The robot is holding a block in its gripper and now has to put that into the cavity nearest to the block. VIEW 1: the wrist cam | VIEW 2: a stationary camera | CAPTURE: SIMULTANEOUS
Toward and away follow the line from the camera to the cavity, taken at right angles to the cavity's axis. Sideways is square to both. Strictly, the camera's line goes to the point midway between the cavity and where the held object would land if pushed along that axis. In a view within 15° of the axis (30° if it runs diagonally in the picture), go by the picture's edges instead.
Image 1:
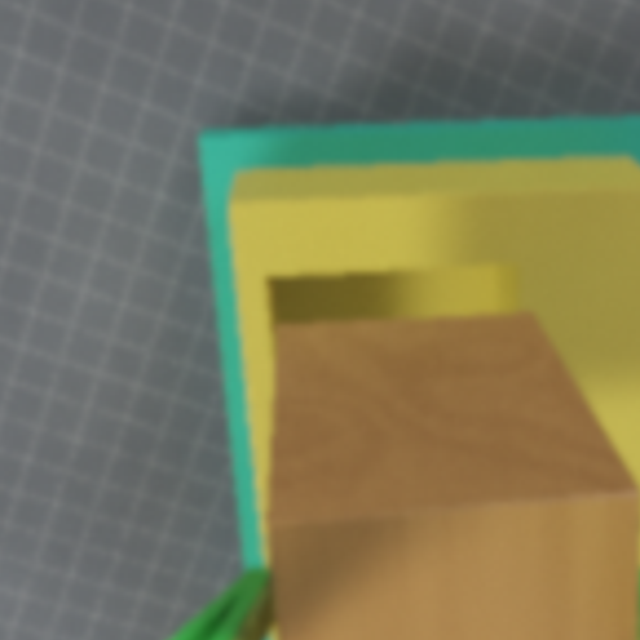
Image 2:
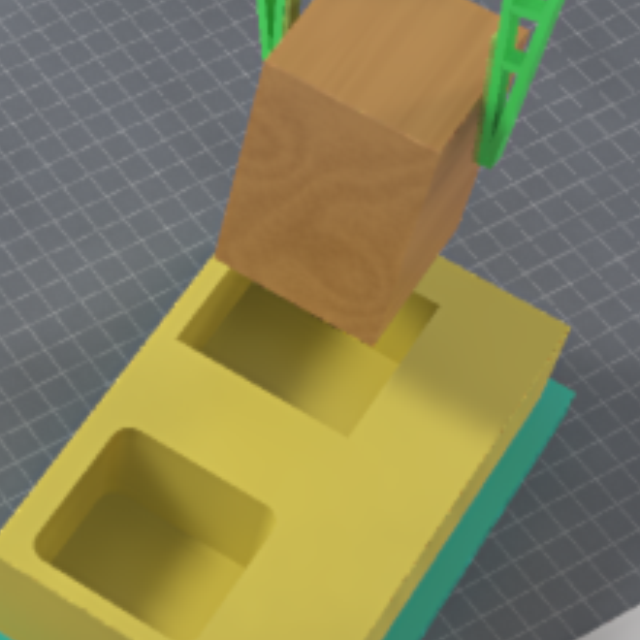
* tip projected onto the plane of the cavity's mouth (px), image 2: (313, 316)
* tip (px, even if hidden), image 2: (335, 244)
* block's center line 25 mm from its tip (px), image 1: (426, 500)
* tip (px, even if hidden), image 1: (412, 436)
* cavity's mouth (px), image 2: (308, 322)
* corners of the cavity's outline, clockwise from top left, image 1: (265, 276), (518, 263), (520, 491), (286, 509)
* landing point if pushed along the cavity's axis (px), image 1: (399, 378)
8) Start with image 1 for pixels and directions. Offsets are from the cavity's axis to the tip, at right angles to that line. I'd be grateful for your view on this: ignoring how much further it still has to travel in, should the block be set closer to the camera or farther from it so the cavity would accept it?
farther
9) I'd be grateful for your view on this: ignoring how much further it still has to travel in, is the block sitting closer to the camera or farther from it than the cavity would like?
closer
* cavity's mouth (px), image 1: (399, 389)
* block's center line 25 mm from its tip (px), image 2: (356, 177)
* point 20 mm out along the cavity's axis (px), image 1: (408, 428)
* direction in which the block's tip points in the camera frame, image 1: [-0.17, -0.38, 0.91]
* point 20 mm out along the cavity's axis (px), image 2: (324, 273)
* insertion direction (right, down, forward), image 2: [-0.02, 0.61, 0.79]
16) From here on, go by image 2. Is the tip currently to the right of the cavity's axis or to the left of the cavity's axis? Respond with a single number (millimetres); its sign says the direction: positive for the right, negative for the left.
0.6
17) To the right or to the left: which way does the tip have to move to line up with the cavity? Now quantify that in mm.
0.6 mm left
